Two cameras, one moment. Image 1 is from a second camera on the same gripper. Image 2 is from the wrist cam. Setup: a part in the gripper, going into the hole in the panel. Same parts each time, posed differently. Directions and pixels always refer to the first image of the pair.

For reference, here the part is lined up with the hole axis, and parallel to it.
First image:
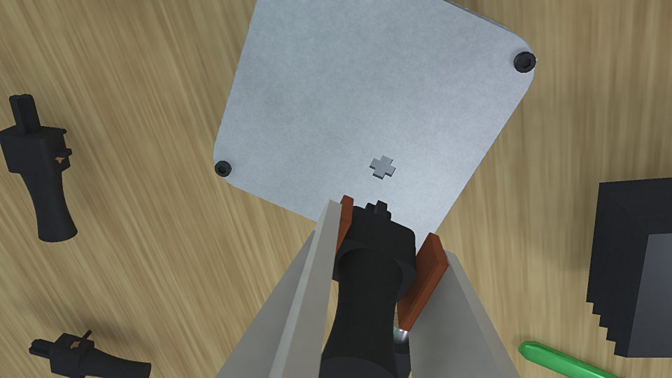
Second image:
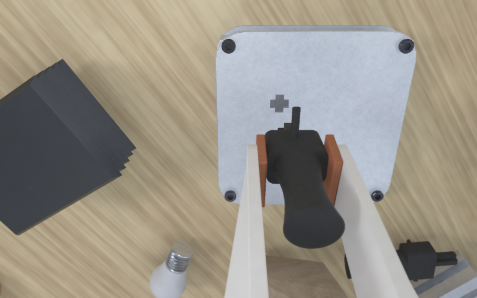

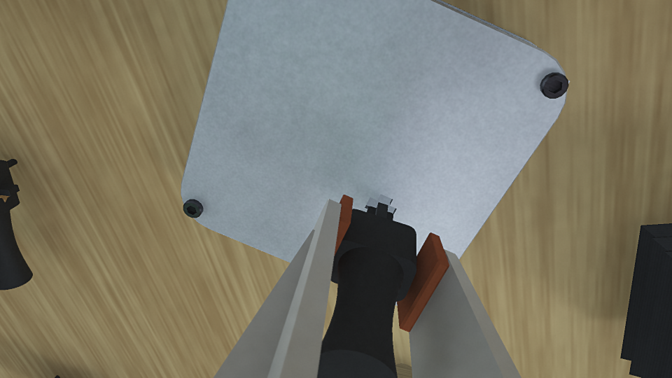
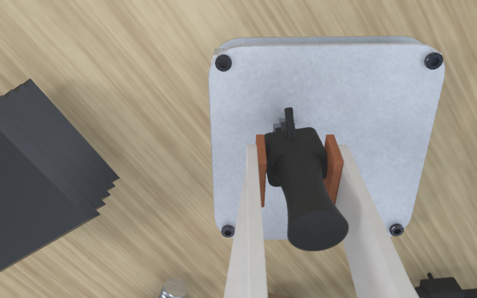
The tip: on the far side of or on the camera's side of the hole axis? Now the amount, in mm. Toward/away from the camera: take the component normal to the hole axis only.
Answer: far side, 0.3 mm
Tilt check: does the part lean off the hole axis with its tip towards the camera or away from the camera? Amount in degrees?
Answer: away, 2 degrees
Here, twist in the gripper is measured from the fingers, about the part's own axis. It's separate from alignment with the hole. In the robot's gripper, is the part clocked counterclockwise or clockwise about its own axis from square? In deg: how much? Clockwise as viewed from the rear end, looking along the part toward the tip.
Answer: counterclockwise, 8 degrees
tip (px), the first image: (379, 213)
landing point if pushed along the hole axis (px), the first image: (380, 209)
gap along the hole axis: 2.1 mm

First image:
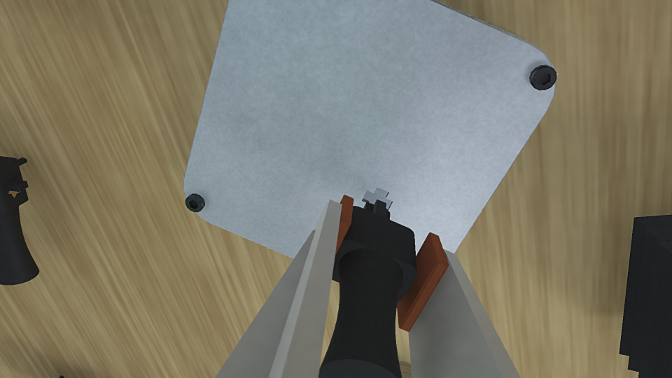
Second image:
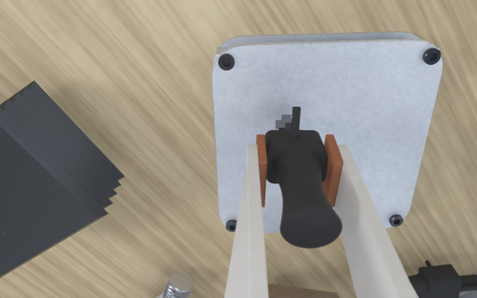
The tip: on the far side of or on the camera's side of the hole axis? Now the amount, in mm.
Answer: camera's side, 0.1 mm
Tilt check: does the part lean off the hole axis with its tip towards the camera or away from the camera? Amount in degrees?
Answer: towards, 2 degrees
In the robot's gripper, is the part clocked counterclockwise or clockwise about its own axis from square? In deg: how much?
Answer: 0 degrees
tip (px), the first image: (376, 209)
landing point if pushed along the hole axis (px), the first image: (377, 201)
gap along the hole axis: 5.2 mm

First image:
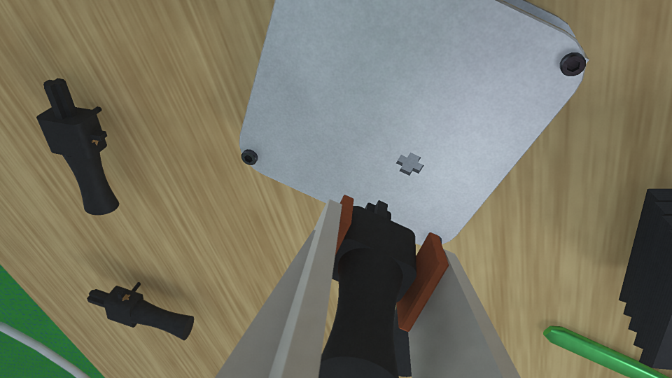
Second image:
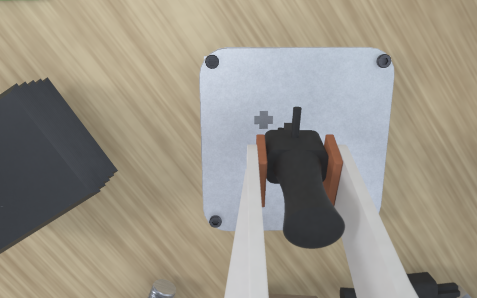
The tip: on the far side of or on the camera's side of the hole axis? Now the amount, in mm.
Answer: camera's side, 0.4 mm
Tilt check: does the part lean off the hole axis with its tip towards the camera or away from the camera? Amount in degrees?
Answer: away, 11 degrees
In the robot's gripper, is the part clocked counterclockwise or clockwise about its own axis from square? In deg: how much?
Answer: clockwise, 1 degree
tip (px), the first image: (377, 210)
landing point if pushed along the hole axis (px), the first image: (391, 159)
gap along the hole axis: 25.4 mm

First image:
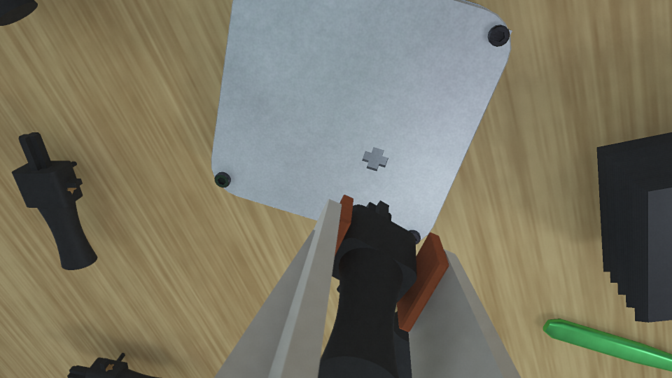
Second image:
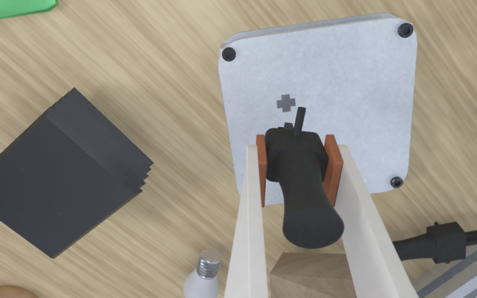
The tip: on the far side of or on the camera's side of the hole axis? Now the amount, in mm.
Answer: far side, 1.6 mm
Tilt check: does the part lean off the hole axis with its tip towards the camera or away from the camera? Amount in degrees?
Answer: 0 degrees
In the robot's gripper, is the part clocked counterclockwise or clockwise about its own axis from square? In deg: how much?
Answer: clockwise, 7 degrees
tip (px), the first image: (377, 210)
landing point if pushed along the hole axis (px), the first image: (383, 165)
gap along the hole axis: 29.8 mm

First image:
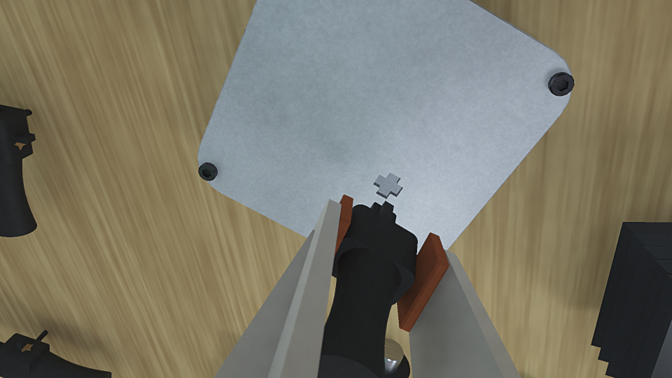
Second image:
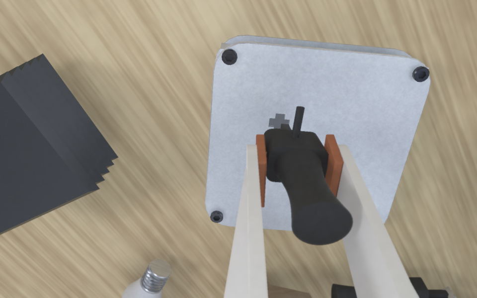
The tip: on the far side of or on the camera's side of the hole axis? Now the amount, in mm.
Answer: far side, 1.5 mm
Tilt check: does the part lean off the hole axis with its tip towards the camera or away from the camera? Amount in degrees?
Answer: 0 degrees
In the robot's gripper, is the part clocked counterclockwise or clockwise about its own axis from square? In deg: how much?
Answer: clockwise, 6 degrees
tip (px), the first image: (383, 210)
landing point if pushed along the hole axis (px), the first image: (385, 190)
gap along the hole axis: 11.9 mm
